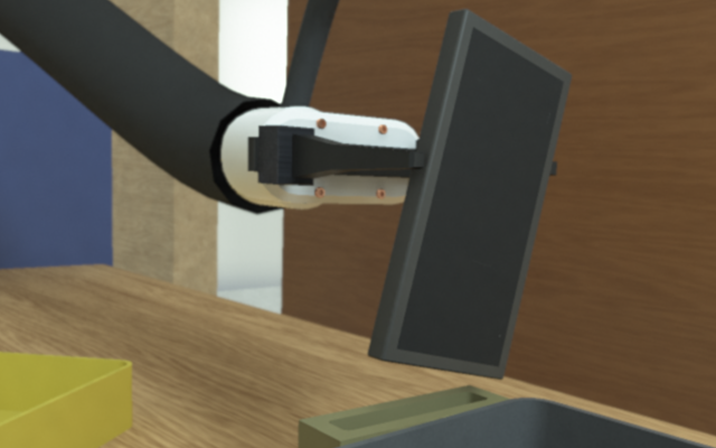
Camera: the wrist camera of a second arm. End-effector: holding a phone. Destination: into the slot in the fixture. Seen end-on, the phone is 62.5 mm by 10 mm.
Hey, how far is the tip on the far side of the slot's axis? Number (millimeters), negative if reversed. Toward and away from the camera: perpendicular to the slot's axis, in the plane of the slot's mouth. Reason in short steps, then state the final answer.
Tip at [439, 368], slot at [413, 409]
Gap along the axis ≈ 11.6 mm
Pushed straight in, it lands at [437, 399]
Its miss has a component of 11.1 px away from the camera
Scale that way ≈ 0.81 px/mm
Offset = 11.1 / 0.81 = 13.7 mm
=> 13.7
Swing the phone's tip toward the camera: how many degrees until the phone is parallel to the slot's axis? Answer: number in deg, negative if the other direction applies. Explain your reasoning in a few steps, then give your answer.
If it were straight, the phone would be seen about 76° from end-on
It's seen about 86° from end-on
Its top leans 86 - 76 = 10° away from the camera, so its tip points toward the camera
=> -10
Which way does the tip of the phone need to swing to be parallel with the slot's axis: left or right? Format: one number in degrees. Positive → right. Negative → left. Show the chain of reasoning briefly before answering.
Tip at [439, 368]
50 mm back along its center line: [469, 239]
If it were straight, that would be at [444, 235]
The difference has a component of 25.4 px right
At about 2.68 px/mm, that's 25.4 / 2.68 = 9.5 mm
Its top leans asin(9.5 / 50) = 11° that way, so its tip points left
=> 11
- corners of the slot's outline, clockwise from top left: [325, 421], [468, 391], [490, 398], [346, 431]
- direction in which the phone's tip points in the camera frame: [-0.23, 0.97, -0.07]
